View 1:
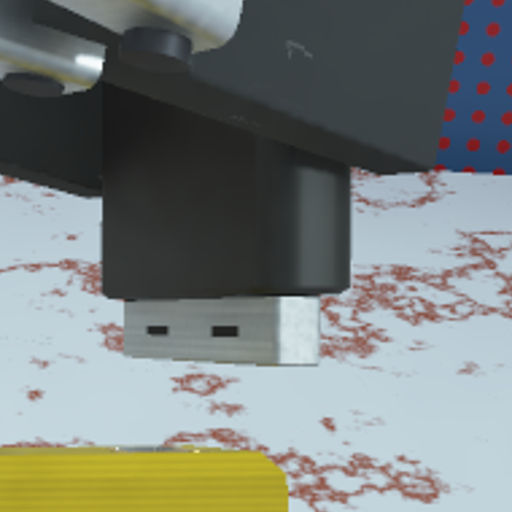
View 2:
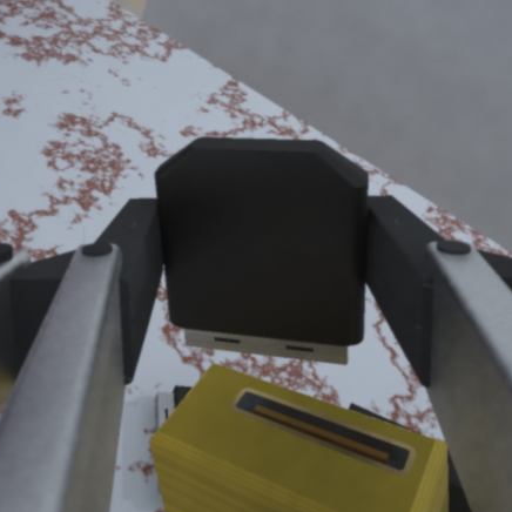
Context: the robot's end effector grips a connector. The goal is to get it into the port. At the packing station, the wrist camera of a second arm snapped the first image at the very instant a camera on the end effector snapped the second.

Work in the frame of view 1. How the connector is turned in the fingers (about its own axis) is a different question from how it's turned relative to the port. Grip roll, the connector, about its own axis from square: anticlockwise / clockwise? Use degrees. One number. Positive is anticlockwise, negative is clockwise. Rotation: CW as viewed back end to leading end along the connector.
-11.4

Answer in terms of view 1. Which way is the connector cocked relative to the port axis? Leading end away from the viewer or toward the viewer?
away

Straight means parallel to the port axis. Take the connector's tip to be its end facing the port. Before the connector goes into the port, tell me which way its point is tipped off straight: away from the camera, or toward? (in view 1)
Away

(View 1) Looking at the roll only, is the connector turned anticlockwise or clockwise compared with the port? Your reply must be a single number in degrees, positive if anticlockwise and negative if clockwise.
19.6

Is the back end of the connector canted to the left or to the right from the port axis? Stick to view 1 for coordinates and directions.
right

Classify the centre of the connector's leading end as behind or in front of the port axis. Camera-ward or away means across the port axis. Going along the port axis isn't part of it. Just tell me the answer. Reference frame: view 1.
behind

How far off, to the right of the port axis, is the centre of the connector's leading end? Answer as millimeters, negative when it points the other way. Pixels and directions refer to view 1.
6.0

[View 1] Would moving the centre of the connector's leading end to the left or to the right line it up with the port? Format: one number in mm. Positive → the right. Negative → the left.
-6.0

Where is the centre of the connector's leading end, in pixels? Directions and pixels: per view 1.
[210, 361]

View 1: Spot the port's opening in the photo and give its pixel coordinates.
[148, 449]

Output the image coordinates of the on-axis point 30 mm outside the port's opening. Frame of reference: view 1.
[141, 120]

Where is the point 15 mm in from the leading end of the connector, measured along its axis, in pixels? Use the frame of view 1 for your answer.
[211, 211]

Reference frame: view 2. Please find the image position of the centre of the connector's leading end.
[264, 348]

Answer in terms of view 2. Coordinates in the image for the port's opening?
[316, 427]

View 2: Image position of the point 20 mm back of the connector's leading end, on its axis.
[261, 269]

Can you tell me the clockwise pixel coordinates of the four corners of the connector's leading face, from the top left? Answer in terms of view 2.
[189, 332], [348, 350], [347, 366], [184, 346]

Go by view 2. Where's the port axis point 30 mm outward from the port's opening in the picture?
[302, 298]

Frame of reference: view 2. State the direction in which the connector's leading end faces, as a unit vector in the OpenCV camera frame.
[0.08, 0.94, 0.34]

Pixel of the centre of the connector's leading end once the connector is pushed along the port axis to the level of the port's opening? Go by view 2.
[269, 380]

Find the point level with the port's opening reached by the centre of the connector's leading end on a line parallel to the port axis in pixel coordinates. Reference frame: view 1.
[212, 446]

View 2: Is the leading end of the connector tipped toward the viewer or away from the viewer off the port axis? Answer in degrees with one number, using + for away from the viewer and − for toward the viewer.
1.0

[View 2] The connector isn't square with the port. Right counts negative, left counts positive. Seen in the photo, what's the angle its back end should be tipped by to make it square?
4.5°
